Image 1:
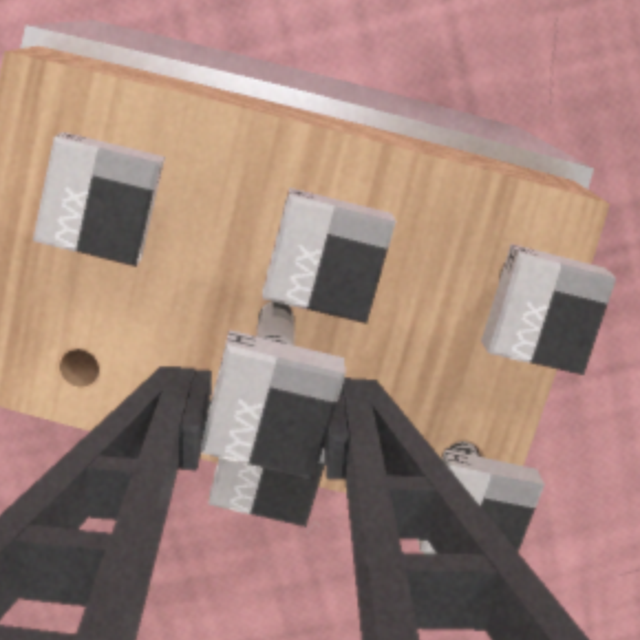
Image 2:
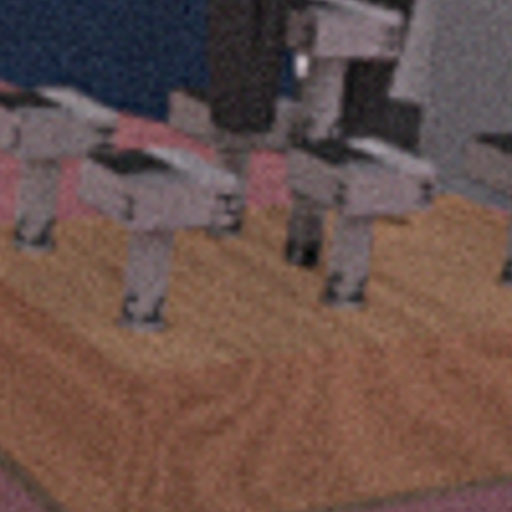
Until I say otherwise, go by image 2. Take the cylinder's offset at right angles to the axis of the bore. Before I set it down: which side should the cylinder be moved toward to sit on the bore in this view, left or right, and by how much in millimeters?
Right, 11 millimeters

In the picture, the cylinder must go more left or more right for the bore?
More right

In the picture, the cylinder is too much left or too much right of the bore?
Too much left

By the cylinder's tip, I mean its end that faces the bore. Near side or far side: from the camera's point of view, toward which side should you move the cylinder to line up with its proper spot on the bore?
Far side

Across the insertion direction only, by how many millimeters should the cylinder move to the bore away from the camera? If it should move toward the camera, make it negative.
+26 mm

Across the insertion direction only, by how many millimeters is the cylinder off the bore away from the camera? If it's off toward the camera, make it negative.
-26 mm
